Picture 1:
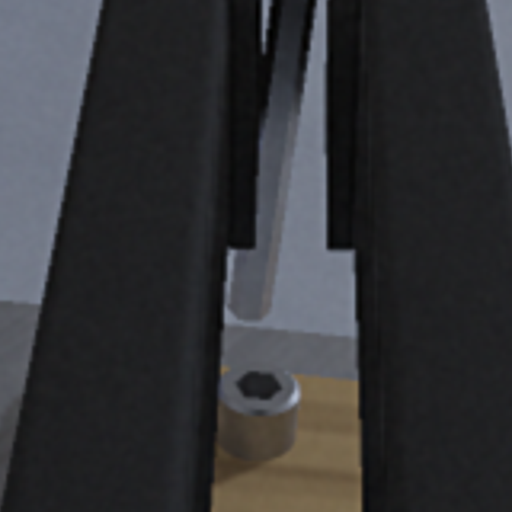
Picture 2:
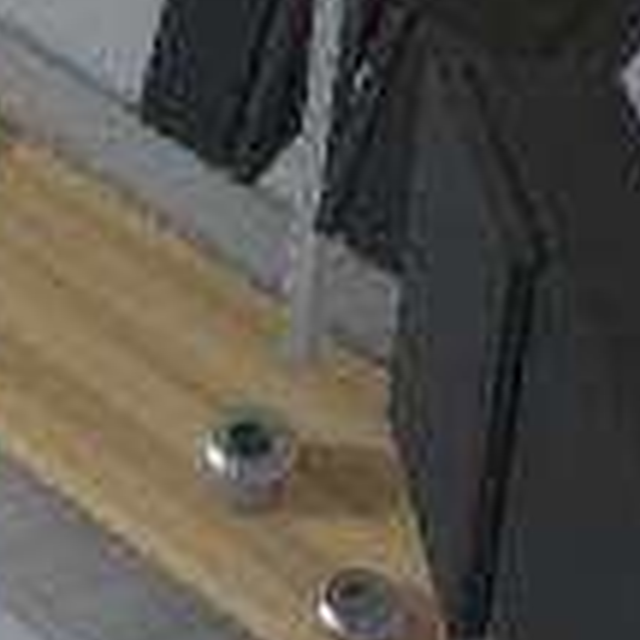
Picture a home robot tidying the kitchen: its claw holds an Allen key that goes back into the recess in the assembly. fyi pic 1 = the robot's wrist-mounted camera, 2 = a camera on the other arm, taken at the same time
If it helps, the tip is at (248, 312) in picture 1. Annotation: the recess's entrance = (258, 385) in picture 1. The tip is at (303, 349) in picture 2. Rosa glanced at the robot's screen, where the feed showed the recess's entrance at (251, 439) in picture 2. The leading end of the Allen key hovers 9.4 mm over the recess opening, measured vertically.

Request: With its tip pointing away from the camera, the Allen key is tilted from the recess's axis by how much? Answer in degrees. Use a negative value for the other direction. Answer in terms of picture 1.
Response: -4
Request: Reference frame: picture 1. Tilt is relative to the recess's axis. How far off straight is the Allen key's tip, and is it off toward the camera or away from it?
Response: 4°, toward the camera
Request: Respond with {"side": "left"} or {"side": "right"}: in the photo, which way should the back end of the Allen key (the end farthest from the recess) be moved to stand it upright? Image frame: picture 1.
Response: {"side": "left"}
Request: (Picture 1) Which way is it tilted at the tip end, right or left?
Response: left
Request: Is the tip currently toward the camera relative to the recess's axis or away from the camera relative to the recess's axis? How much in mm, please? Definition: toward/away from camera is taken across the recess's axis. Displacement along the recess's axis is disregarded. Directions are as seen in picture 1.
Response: 2.6 mm toward
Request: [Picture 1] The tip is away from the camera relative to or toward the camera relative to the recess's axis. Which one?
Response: Toward
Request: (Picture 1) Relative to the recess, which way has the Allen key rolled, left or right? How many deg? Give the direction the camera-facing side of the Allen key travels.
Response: Can't tell exactly from this view: somewhere between 16° left and 13° right. A closer look or another angle would help.
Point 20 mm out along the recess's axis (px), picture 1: (273, 184)
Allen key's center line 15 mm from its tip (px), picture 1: (272, 148)
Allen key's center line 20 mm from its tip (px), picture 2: (322, 169)
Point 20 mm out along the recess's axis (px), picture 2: (291, 269)
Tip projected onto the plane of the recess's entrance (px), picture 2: (283, 426)
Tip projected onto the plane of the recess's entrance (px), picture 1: (242, 404)
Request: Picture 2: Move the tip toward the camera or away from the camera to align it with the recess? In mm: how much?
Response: 2.0 mm toward
